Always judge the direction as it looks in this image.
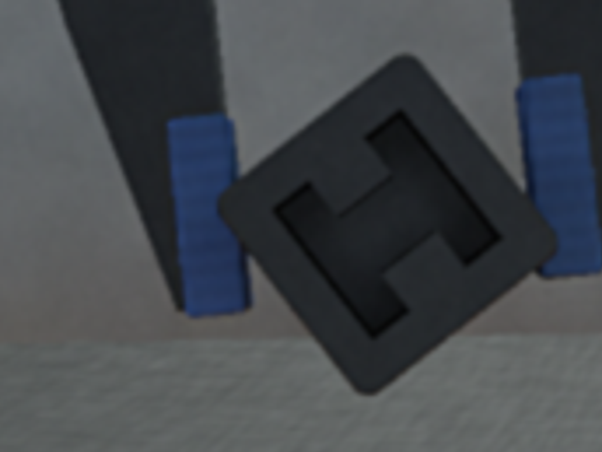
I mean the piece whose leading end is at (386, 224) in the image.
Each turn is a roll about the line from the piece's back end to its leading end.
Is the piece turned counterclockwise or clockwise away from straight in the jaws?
counterclockwise

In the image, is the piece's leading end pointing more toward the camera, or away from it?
toward

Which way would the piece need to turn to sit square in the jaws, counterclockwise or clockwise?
clockwise
